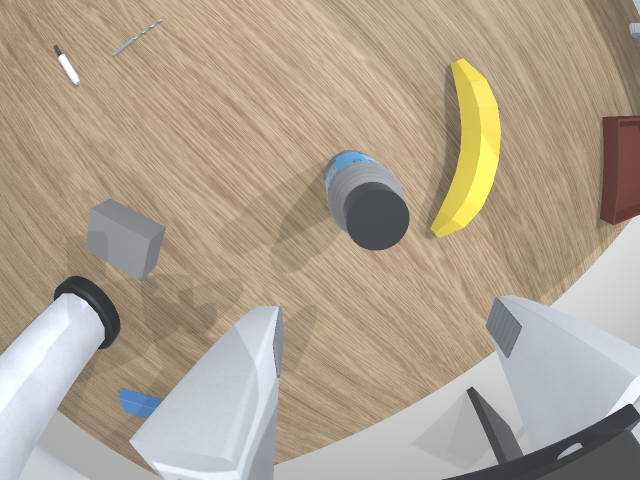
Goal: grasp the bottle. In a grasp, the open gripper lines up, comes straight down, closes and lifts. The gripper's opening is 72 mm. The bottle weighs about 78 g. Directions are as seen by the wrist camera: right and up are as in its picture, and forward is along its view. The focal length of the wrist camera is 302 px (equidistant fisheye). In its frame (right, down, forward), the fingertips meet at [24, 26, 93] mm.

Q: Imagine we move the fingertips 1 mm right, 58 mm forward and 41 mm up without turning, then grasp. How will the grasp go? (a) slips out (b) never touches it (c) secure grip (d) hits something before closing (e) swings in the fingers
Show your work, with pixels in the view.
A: Open fingertips: [299, 211] and [436, 211]
Their height above the table: 77 mm
Way in: clear.
The fingers overlap it by 24 mm from their tips.
Width at the pads: 33 mm
Once gripped, the pads press on it about 25° from head-on.
Weight: about 78 g
Center of mass: [360, 190], 3 mm horizontally from the middle of where it's gripped
The pads can hold that.
Answer: c
